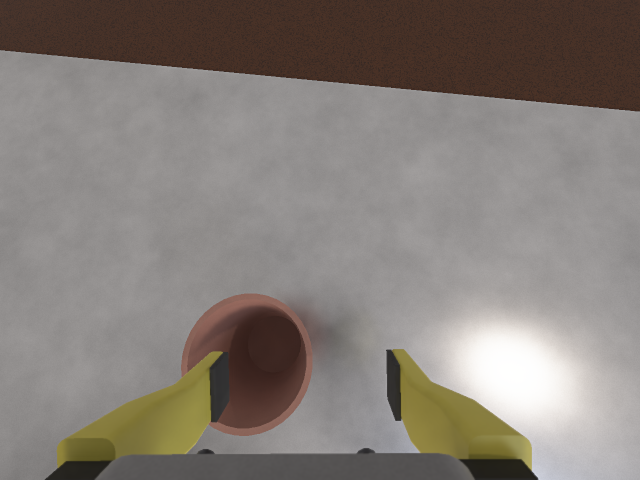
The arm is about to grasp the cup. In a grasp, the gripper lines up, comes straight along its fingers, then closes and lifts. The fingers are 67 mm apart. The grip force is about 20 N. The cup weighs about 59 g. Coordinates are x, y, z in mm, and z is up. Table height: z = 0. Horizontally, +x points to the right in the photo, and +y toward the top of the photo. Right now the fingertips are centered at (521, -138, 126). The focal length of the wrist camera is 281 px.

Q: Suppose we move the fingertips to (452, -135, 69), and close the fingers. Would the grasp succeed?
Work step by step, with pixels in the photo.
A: Open fingertips: (152, 349) and (257, 348)
Their height above the table: 69 mm
Way in: clear.
The fingers overlap it by 21 mm from their tips.
Width at the pads: 7 mm
Once gripped, the pads press on it about 10° from head-on.
Weight: about 59 g
Center of mass: (264, 349)
The pads can hold that.
Answer: Yes.

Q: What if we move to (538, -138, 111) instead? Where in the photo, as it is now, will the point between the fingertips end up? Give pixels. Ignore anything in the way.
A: (346, 368)

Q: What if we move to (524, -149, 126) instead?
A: (313, 404)

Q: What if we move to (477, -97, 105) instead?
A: (228, 284)

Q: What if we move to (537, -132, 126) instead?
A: (345, 362)
